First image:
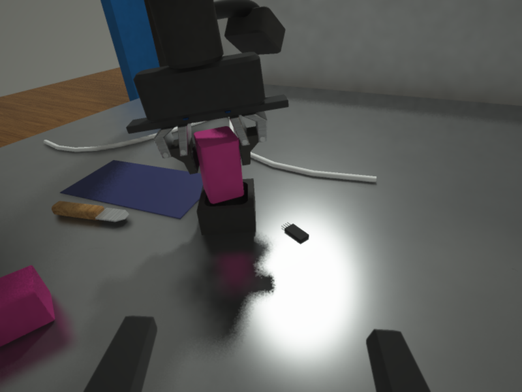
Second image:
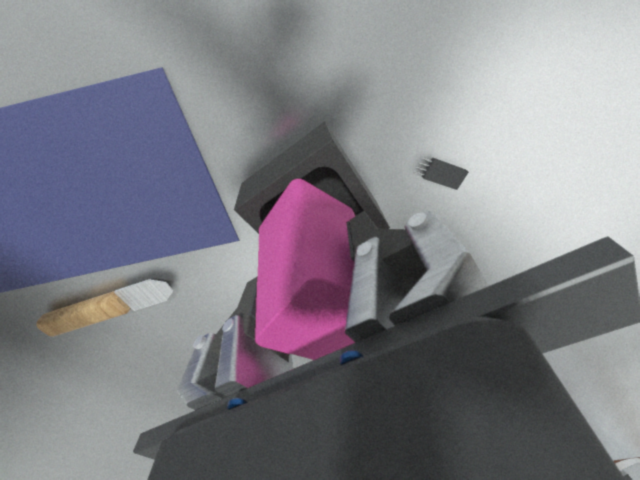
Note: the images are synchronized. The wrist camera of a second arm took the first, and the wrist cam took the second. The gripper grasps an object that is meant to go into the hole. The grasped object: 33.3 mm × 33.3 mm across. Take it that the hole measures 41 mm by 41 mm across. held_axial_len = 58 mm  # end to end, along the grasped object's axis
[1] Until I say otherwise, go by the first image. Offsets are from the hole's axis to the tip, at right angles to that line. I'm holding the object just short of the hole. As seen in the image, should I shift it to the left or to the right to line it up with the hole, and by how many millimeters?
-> To the right, 3.2 mm
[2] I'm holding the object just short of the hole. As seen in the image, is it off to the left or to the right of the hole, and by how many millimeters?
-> To the left, 3.2 mm
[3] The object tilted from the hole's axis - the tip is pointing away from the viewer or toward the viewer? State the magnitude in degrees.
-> Away, 4°
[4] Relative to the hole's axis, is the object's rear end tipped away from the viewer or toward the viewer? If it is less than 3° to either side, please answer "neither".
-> Toward
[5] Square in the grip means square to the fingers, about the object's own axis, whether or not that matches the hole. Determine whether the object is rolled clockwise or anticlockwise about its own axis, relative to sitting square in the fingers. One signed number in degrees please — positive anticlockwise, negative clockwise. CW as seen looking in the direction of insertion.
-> 17
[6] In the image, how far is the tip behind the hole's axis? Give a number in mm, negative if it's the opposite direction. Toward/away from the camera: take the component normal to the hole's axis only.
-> 3.2
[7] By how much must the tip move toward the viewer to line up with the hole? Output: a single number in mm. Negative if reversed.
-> 3.2
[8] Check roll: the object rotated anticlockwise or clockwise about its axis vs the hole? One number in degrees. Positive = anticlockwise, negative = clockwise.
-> 20
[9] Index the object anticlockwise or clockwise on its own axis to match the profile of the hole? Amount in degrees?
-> Clockwise, 20°
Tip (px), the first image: x=223, y=190
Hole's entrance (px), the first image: x=227, y=193
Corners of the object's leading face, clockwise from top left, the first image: x=203, y=186, x=233, y=178, x=244, y=195, x=211, y=204
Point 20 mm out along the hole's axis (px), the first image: x=224, y=175
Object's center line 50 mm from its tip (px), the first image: x=216, y=144
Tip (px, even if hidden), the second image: x=306, y=221
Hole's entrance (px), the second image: x=315, y=219
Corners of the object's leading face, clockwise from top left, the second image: x=295, y=176, x=355, y=211, x=314, y=258, x=257, y=232
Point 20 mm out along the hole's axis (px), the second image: x=319, y=244
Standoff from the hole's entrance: 1.8 mm
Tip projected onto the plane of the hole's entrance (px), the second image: x=305, y=219
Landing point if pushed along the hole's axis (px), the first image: x=223, y=192
